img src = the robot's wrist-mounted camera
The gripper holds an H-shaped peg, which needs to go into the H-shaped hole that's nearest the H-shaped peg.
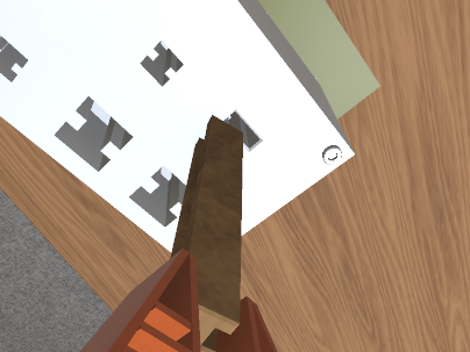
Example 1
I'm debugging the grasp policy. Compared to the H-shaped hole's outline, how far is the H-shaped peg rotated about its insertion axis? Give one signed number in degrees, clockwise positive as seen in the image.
-18°
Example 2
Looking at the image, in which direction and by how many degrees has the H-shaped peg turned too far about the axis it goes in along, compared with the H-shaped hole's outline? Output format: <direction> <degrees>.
counterclockwise 18
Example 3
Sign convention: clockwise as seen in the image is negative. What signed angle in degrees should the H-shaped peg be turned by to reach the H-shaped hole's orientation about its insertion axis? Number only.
-18
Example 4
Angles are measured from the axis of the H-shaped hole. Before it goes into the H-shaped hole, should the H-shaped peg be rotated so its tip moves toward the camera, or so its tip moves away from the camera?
It should be rotated so its tip moves toward the camera.
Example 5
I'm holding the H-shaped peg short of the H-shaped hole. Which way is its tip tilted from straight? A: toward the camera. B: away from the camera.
B
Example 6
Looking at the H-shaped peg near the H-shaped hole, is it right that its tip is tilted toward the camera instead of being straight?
No
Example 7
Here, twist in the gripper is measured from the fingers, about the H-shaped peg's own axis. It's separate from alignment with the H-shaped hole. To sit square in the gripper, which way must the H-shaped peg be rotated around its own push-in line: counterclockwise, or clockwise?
It must be rotated clockwise, by 16 degrees.
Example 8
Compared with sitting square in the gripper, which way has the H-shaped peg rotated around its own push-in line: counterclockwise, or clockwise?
It has rotated counterclockwise, by 16 degrees.
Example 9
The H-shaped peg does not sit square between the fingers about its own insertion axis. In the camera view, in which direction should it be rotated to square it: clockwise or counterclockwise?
Clockwise
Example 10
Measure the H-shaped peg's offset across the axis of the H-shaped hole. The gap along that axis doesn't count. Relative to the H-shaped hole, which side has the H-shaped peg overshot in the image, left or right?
Left
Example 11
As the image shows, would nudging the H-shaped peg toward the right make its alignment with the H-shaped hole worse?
No
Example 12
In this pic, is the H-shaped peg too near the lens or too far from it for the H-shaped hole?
Too near
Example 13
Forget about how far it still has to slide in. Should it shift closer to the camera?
No
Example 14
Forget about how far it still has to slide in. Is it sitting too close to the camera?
Yes
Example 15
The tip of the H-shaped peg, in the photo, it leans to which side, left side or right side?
right
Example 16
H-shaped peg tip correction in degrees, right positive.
-4
